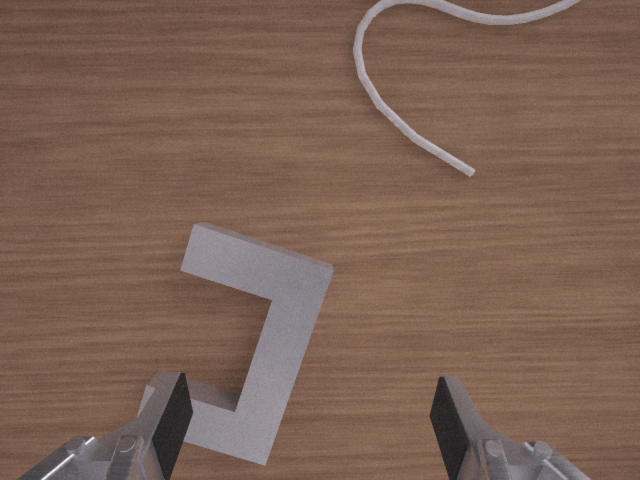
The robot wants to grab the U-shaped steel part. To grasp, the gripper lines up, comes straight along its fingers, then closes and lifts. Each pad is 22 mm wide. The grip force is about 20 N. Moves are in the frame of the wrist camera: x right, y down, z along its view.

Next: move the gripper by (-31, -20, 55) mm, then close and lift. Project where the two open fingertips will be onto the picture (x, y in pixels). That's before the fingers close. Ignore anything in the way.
(170, 312) and (344, 315)

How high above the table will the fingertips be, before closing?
12 mm

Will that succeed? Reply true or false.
true

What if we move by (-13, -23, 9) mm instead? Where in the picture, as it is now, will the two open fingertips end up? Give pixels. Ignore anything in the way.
(167, 326) and (396, 330)

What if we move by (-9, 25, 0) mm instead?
(165, 456) and (409, 459)

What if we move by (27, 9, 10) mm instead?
(262, 403) and (489, 406)

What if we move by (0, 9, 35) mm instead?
(216, 380) and (410, 382)

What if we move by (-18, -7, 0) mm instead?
(143, 376) and (388, 379)

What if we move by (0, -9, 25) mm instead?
(210, 350) and (416, 353)

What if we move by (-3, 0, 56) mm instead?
(221, 348) and (394, 351)
